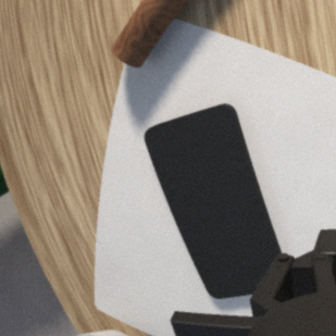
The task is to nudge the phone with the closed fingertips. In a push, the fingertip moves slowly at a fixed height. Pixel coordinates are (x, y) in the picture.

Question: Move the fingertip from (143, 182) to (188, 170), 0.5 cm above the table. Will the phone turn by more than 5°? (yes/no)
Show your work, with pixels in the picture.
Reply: In the picture, it goes mostly right.
The center of mass is at (218, 211).
The push's line passes above the center of mass.
Pushing right, above the center of mass, turns it clockwise.
Answer: yes
